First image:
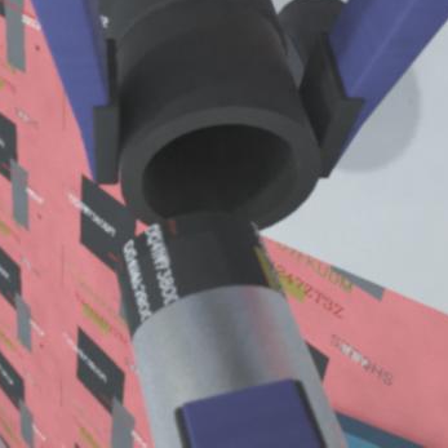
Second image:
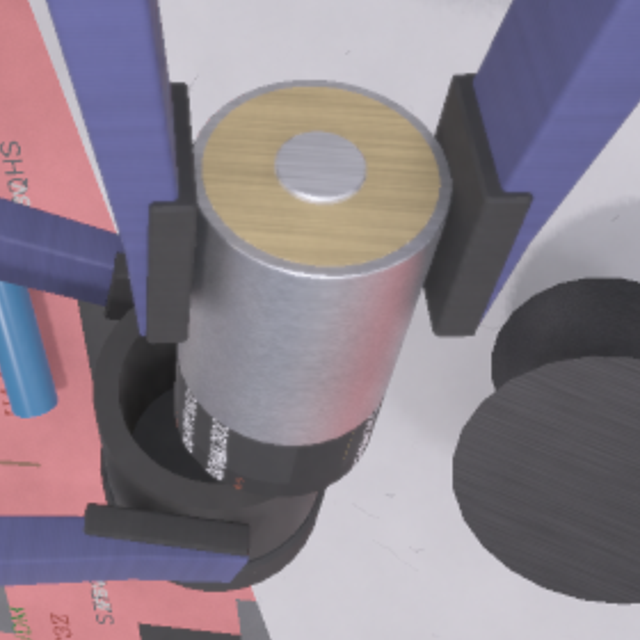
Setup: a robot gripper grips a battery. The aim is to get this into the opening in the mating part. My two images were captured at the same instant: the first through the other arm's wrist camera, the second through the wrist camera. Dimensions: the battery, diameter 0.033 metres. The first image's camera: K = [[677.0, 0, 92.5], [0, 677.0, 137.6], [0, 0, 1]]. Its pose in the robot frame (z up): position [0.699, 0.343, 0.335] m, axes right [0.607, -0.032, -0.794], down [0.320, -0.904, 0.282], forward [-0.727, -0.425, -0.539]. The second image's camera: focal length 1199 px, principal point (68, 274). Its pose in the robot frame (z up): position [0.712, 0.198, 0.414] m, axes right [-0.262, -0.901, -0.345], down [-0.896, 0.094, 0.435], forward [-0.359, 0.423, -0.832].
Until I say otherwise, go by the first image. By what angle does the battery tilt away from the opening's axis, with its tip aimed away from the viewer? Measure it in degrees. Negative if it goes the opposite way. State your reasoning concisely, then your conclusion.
If it were straight, the battery would be seen about 55° from end-on
It's seen about 59° from end-on
Its rear end leans 59 - 55 = 4° away from the viewer, so its tip points toward the viewer
Answer: -4

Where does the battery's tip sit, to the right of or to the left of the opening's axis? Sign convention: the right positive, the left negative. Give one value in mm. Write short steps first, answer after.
Tip at (187, 256), opening at (219, 180)
Gap along the axis ≈ 13.3 mm
Pushed straight in, it lands at (181, 209)
Its miss has a component of 42.5 px to the left
Scale that way ≈ 4.38 px/mm
Offset = 42.5 / 4.38 = 9.7 mm
Answer: -9.7

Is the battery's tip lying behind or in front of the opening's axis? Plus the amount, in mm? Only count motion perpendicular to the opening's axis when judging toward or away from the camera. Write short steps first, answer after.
The first image: tip at (187, 256), opening at (219, 180)
The second image: tip at (272, 408), opening at (215, 388)
Let g be the gap along the axis, d the offset away from the first image's camera, and s the offset to the right in the first image
s ≈ -9.7 mm
In the first image it looks 15.1 mm out along the axis: 0.76 g + 0.65 d + 0.03 s = 15.1
In the second image it looks 9.6 mm across the axis (right is positive): 0.99 d - 0.16 s = 9.6
Solving: g = 13.3 mm, d = 8.1 mm
Answer: behind, 8.1 mm
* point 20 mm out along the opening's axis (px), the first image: (234, 253)
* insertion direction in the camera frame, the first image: [-0.02, -0.70, 0.71]
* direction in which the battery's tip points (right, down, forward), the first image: [-0.17, -0.71, 0.68]
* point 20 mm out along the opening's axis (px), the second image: (217, 344)
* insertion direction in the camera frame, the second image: [0.09, 0.46, 0.88]
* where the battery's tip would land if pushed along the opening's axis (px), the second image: (268, 434)
